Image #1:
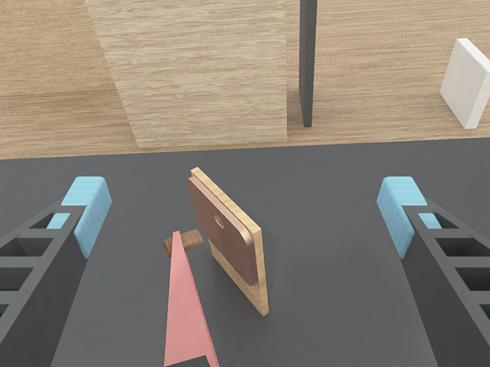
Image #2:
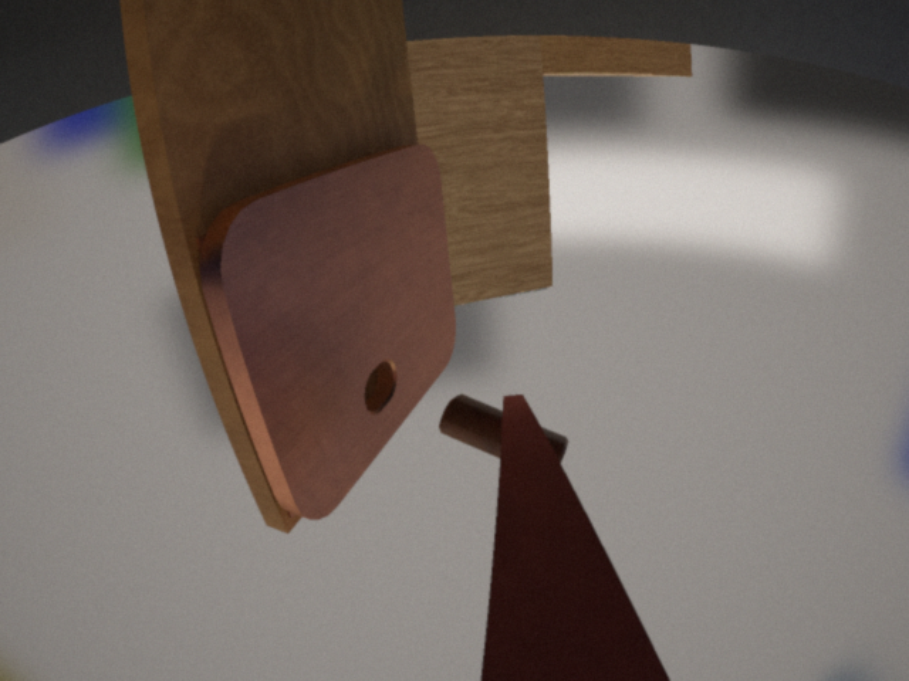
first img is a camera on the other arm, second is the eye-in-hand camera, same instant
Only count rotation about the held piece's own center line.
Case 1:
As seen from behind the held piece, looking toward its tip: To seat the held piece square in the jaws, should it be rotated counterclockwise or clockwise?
counterclockwise
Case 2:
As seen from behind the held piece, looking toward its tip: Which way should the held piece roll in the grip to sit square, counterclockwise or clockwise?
counterclockwise
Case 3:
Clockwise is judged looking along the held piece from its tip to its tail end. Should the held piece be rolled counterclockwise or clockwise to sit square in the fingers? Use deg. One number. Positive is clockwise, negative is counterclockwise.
24
